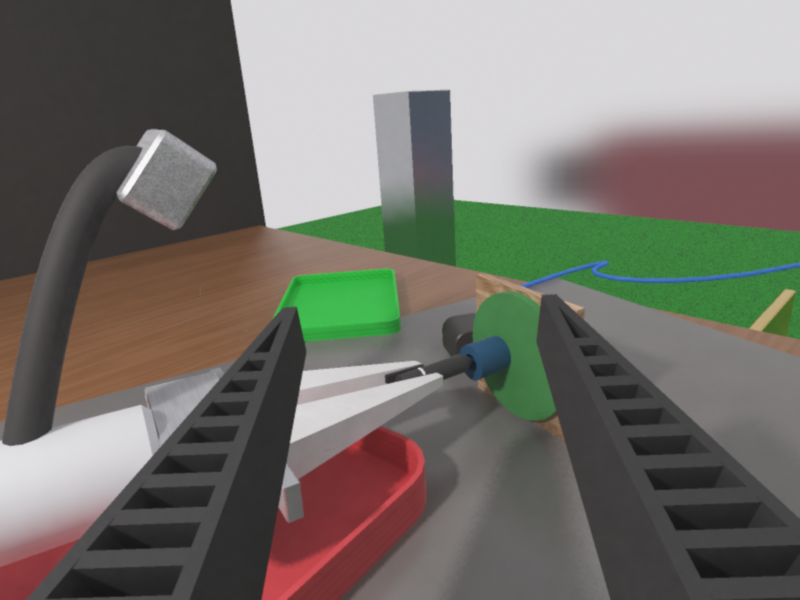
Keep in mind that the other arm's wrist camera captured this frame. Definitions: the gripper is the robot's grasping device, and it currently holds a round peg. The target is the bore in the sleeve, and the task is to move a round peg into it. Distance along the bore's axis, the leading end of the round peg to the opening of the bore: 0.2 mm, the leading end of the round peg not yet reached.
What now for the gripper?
Shift the round peg 1.5 mm toward the bottom of the picture and 1.1 mm away from the viewer. Then slide it straight in.
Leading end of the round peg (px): (470, 360)
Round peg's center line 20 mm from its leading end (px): (439, 371)
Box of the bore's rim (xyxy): [464, 353, 476, 372]
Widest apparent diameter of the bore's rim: 19 px
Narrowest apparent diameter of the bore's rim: 10 px
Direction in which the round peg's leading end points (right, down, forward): [0.85, -0.23, 0.47]
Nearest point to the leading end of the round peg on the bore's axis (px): (470, 363)
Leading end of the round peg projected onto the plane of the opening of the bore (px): (470, 359)
